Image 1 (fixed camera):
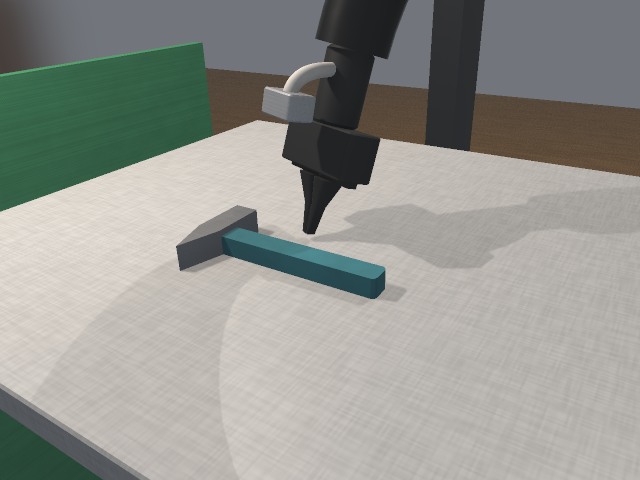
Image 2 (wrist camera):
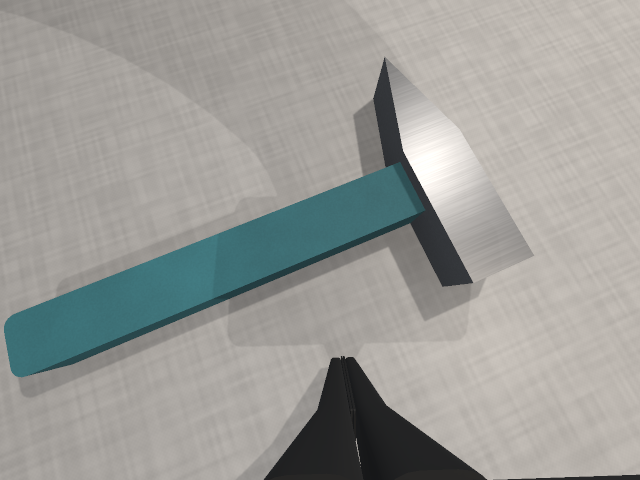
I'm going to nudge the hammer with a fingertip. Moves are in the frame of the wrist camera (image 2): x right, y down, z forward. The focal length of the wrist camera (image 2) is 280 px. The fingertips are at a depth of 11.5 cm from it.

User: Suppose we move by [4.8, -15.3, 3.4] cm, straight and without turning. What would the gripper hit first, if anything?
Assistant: The hammer

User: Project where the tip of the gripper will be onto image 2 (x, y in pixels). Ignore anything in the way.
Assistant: [427, 52]

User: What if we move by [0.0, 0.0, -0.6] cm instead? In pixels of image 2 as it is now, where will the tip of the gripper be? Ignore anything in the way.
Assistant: [344, 374]

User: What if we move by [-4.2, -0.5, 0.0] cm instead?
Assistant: [241, 355]

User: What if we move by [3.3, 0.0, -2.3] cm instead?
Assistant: [446, 398]
